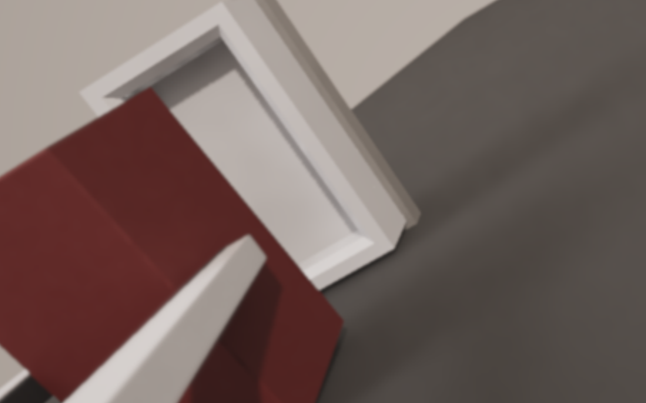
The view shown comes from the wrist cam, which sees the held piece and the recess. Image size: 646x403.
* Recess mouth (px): [242, 173]
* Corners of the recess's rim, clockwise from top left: [115, 100], [216, 37], [361, 240], [265, 294]
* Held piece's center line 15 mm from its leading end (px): [156, 292]
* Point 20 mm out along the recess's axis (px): [201, 205]
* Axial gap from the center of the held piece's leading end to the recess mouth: 33 mm
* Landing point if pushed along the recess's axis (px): [263, 184]
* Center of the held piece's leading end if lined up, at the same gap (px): [168, 231]

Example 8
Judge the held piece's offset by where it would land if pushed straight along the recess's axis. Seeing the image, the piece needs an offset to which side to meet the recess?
The left

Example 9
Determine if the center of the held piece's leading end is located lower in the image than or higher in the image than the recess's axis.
Lower

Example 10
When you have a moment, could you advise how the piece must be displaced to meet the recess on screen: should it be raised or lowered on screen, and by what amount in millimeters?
Raised, 3 mm

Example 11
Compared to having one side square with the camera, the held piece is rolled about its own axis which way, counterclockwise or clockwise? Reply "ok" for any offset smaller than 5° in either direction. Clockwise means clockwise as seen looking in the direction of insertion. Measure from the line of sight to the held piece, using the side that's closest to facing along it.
Clockwise

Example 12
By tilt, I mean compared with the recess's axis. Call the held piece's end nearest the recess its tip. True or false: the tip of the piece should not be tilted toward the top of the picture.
True

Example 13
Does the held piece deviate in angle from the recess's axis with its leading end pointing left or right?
Left

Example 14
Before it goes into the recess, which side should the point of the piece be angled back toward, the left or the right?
It should be angled back toward the right.
